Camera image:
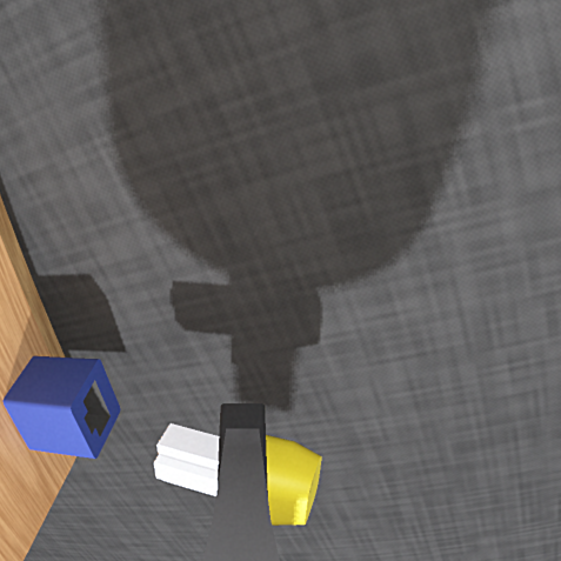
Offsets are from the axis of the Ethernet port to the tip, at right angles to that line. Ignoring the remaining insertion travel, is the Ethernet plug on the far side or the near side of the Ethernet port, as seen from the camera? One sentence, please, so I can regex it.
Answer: It is on the near side.
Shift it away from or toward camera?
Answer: Away
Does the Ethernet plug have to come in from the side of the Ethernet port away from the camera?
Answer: No
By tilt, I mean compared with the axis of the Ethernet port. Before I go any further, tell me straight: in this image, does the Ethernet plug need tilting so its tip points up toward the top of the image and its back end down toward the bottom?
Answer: No
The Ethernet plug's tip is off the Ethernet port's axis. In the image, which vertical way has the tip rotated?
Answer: Up
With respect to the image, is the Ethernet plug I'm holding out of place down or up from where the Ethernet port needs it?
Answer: down
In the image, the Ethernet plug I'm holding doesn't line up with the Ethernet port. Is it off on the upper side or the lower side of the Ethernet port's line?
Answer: lower
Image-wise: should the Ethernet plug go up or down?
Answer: Up
